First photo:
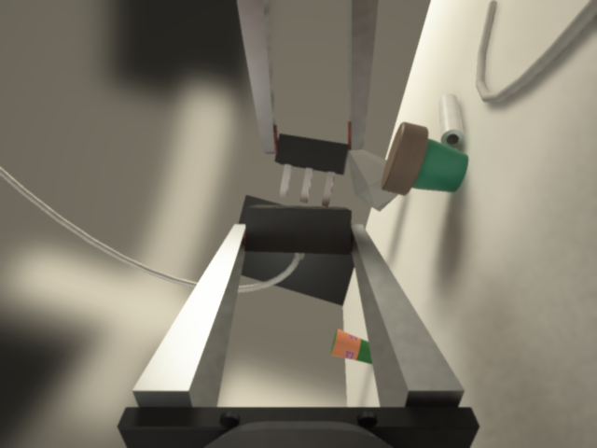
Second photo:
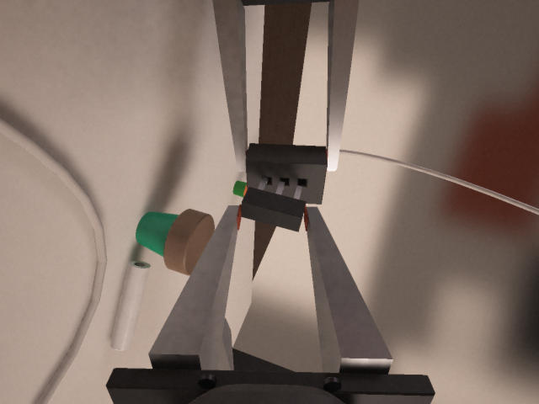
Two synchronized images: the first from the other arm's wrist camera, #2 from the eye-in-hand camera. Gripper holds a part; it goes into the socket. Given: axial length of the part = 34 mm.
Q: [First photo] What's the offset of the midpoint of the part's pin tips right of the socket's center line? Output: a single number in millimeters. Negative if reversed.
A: 1.7

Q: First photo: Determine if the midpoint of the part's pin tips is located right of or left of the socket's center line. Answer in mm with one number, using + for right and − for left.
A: 1.7

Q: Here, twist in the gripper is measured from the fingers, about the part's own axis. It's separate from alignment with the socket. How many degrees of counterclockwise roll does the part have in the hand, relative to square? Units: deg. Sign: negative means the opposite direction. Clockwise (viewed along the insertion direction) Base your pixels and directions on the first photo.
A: -7

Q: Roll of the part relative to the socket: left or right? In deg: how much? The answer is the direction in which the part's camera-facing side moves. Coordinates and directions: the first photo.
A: left, 7 degrees

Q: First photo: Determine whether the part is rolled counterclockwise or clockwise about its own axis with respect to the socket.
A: clockwise

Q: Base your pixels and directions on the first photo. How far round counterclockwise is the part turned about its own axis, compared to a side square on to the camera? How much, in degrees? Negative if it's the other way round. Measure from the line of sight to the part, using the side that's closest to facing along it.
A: -9

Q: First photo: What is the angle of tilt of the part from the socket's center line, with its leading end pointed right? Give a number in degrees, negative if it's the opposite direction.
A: -9

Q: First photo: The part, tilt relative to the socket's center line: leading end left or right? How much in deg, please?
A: left, 9 degrees

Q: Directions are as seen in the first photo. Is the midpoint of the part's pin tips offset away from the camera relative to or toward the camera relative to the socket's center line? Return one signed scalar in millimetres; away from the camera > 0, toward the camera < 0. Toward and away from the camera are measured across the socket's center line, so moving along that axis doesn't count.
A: -0.5

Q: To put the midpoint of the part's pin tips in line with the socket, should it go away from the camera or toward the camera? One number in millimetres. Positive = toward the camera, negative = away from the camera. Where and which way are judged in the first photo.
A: -0.5
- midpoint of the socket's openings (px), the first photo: (300, 207)
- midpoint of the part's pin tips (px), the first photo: (303, 202)
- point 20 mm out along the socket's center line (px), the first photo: (301, 170)
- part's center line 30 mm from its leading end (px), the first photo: (313, 147)
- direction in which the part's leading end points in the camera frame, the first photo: [-0.18, 0.98, 0.08]
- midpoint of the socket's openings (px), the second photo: (284, 181)
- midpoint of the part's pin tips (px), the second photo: (282, 183)
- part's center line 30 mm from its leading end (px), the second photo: (271, 213)
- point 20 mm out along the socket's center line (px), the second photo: (283, 200)
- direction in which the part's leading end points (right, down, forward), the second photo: [0.24, -0.64, 0.73]
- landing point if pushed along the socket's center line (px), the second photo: (282, 181)
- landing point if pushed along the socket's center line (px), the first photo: (303, 207)
